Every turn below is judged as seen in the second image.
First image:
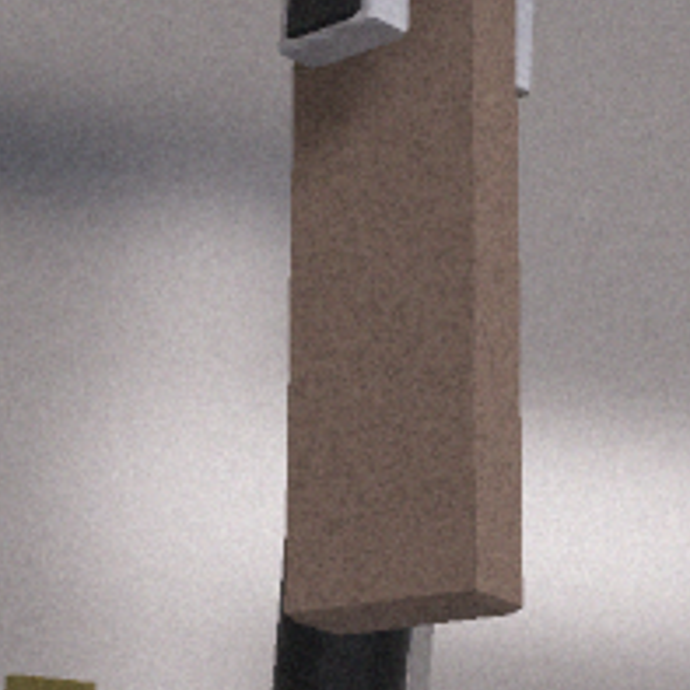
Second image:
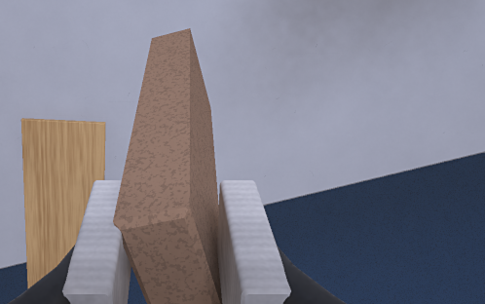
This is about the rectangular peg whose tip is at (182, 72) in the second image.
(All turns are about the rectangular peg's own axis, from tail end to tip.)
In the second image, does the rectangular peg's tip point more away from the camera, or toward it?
away
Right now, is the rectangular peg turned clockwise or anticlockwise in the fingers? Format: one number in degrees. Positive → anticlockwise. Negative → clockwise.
15
